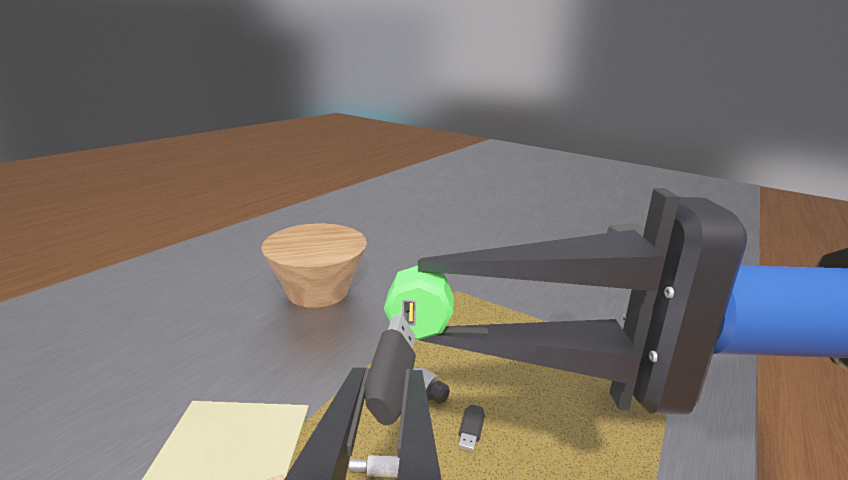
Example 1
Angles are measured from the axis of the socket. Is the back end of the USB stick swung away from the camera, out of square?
Yes
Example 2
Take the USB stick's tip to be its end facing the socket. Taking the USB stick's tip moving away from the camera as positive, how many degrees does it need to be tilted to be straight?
6°
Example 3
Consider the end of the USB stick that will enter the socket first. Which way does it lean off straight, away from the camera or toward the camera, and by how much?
Toward the camera, 6°
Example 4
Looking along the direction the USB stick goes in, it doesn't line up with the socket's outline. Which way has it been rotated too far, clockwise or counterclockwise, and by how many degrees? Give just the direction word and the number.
counterclockwise 30
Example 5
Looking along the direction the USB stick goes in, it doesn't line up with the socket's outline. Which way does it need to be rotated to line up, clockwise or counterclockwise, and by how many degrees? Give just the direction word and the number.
clockwise 30
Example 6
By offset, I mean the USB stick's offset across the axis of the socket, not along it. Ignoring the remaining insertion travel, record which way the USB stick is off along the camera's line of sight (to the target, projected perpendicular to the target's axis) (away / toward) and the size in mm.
Toward, 10.0 mm
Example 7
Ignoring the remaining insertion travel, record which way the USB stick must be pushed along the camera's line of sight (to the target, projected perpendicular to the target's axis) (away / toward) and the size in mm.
Away, 10.0 mm
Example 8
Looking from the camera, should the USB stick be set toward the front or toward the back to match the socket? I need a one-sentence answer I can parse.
It should be set toward the back.
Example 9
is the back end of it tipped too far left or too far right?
left
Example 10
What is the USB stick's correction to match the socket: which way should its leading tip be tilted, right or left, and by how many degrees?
Left, 3 degrees
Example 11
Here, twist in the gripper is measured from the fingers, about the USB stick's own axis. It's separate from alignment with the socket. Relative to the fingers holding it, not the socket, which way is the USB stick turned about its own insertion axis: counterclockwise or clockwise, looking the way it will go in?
Counterclockwise
